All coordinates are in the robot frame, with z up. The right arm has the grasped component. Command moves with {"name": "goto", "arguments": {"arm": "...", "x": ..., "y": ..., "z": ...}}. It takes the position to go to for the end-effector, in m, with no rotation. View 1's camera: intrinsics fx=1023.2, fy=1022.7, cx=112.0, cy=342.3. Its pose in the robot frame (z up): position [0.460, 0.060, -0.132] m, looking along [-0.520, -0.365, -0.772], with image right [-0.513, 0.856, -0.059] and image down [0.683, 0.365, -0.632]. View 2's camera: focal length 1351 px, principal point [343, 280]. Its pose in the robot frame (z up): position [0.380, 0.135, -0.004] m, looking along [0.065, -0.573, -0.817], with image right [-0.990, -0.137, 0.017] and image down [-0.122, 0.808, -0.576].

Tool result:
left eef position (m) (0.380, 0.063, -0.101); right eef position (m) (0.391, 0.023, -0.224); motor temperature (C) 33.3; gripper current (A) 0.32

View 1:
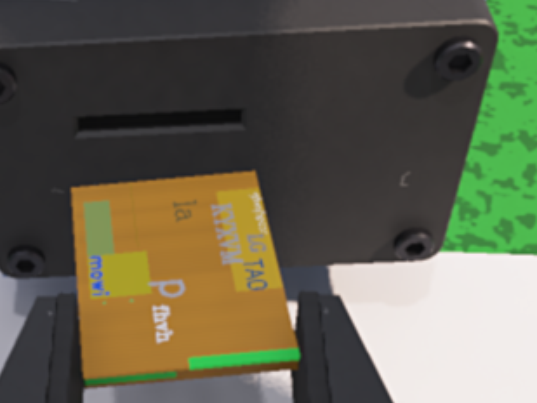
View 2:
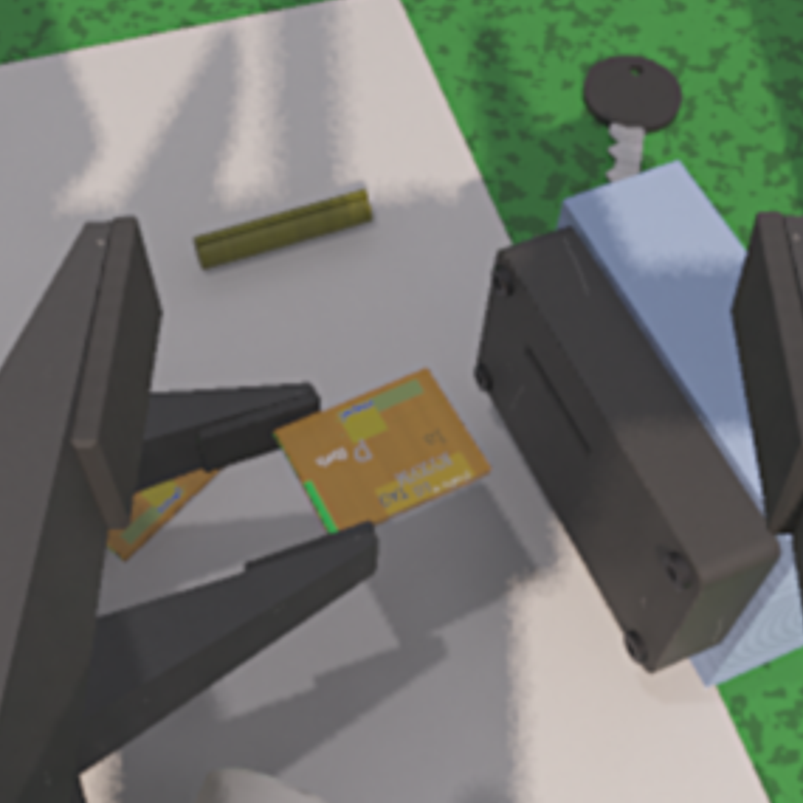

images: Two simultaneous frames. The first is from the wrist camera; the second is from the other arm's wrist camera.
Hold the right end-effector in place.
{"name": "goto", "arguments": {"arm": "right", "x": 0.391, "y": 0.023, "z": -0.224}}
